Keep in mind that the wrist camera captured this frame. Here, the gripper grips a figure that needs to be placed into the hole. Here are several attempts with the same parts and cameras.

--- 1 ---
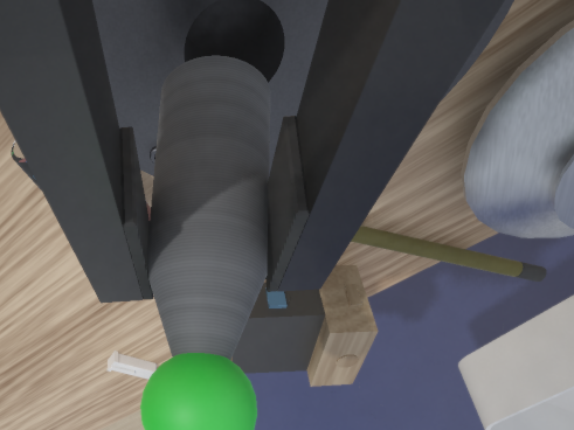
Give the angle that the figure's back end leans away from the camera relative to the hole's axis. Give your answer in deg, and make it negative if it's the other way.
18

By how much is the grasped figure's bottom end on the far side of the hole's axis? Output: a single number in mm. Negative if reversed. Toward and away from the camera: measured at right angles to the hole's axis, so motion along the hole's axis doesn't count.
-1.6

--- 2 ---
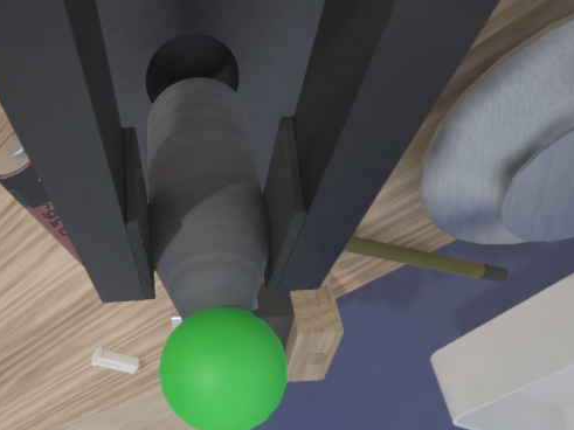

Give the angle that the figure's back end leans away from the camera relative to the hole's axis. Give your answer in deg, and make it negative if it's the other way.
0

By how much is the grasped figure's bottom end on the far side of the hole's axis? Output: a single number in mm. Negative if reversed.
0.0

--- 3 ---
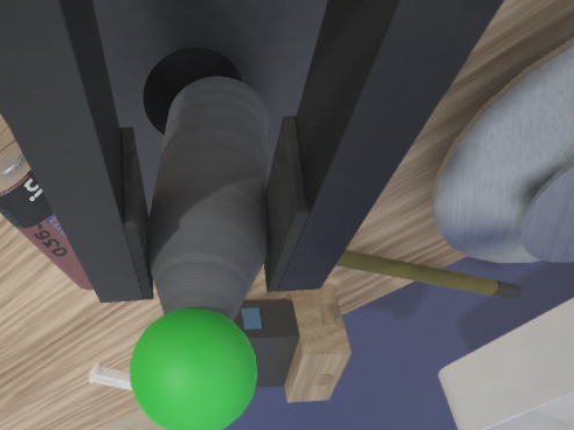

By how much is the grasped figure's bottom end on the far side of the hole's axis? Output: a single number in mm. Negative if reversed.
3.5

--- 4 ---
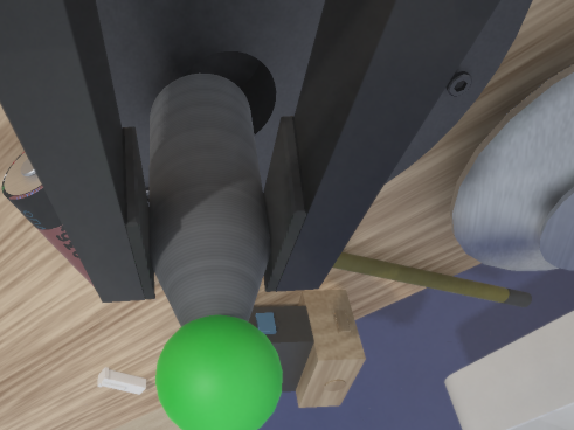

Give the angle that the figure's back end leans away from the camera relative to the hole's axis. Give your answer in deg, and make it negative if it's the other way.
3

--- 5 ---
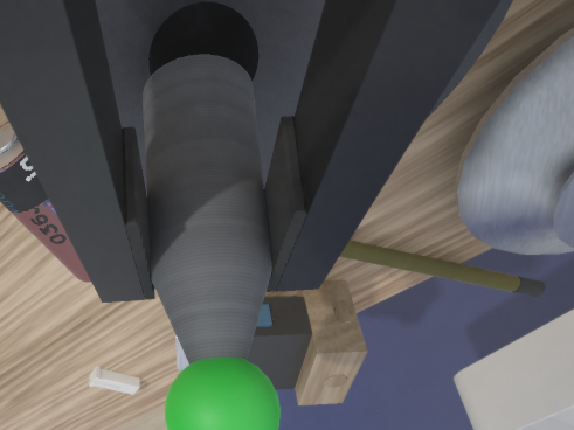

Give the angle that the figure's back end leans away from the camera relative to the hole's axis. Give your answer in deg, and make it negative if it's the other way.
22

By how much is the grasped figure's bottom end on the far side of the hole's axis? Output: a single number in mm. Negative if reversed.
2.6

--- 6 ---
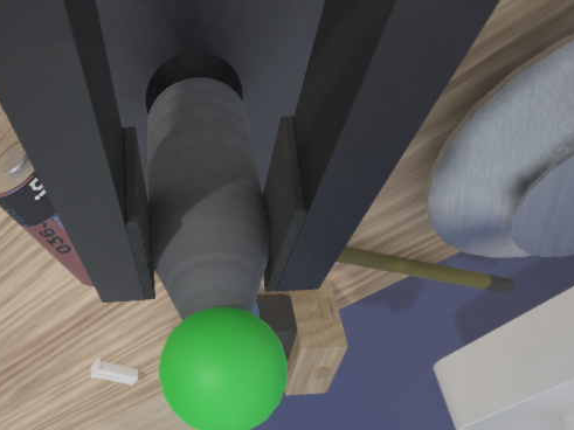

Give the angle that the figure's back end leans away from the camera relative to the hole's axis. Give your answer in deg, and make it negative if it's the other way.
0

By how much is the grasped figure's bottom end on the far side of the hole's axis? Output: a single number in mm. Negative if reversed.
0.2

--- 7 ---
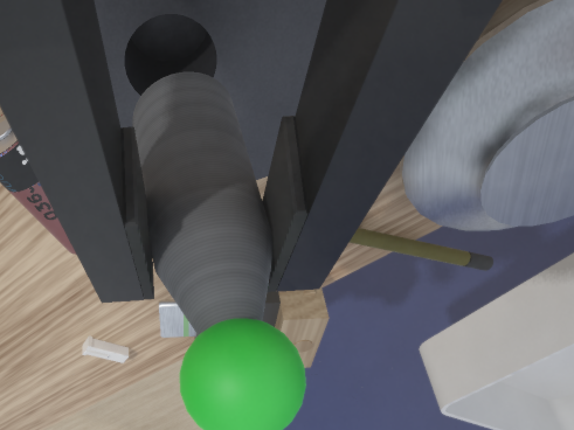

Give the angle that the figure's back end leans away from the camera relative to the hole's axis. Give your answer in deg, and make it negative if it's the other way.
5

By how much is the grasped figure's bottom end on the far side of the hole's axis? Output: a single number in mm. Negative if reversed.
-0.7

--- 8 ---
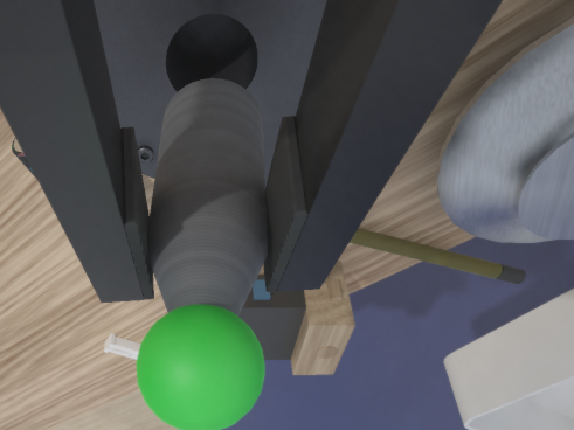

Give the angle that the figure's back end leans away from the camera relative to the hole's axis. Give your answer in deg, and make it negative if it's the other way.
-1

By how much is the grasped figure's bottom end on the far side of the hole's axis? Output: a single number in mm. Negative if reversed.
2.0
